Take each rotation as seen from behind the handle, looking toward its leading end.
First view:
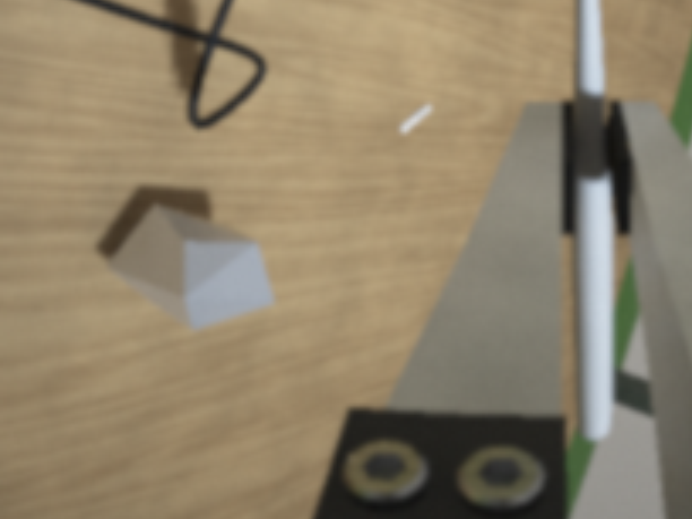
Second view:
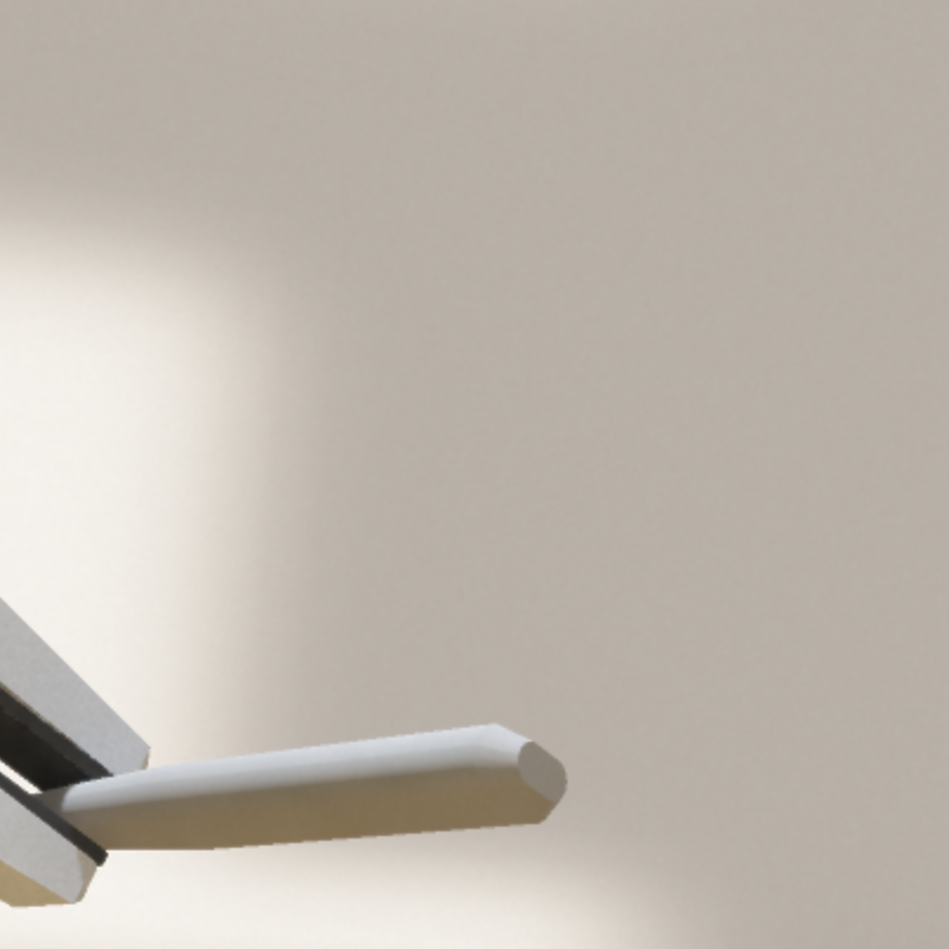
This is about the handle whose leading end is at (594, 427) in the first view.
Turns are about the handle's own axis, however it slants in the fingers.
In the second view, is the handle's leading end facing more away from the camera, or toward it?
Toward

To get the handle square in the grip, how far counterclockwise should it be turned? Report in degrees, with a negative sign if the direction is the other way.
8.0

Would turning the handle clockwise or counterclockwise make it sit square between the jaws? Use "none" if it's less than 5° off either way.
Counterclockwise
